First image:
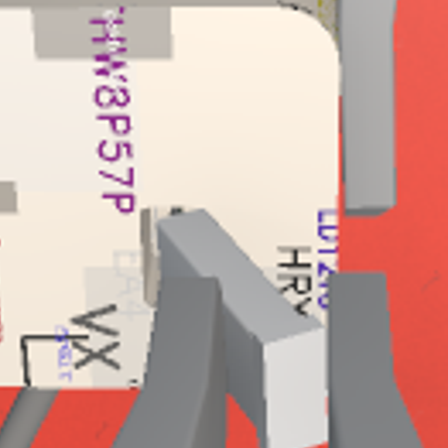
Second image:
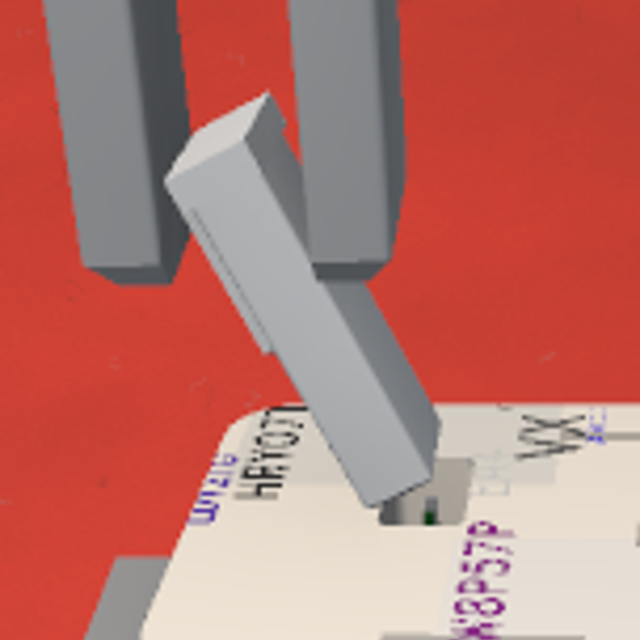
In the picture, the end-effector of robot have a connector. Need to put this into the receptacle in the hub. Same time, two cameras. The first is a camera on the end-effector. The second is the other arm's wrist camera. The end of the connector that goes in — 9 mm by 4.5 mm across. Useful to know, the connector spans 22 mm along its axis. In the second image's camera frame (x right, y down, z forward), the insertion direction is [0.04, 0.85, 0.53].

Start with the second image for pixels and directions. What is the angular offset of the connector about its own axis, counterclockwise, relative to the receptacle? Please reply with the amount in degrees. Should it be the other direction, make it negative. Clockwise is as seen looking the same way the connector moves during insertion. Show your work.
Across its tip, its midline runs from (373, 483) to (439, 451)
Matched to the receptacle, that would run from (373, 482) to (439, 452)
So it's rolled about 2° counterclockwise
Answer: 2
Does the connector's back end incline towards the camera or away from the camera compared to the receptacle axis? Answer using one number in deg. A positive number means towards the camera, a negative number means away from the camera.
-4
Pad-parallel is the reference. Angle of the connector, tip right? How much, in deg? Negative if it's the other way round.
26
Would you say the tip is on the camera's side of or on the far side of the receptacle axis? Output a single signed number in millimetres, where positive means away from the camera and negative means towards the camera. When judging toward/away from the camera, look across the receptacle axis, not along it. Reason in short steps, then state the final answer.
The second image: tip at (406, 467), receptacle at (427, 490)
The first image: tip at (183, 258), receptacle at (172, 258)
Let g be the gap along the axis, d the offset away from the second image's camera, and s the offset to the right in the second image
s ≈ -1.2 mm
In the second image it looks 1.4 mm out along the axis: 0.91 g + 0.42 d = 1.4
In the first image it looks -0.1 mm out along the axis: 0.49 g + 0.84 d + 0.24 s = -0.1
Solving: g = 2.0 mm, d = -0.9 mm
Answer: -0.9
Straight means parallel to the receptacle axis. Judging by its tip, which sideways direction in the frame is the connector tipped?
Right
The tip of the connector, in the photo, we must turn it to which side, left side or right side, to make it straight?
left
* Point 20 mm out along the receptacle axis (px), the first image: (154, 388)
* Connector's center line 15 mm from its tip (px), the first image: (257, 348)
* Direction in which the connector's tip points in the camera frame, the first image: [-0.41, -0.53, 0.74]
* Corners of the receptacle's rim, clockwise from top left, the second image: (394, 456), (476, 457), (463, 526), (375, 525)
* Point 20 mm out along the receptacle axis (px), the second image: (412, 160)
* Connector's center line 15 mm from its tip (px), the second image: (281, 246)
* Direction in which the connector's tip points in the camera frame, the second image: [0.47, 0.78, 0.42]
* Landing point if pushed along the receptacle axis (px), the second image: (407, 497)
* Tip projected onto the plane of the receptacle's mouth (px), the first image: (184, 247)
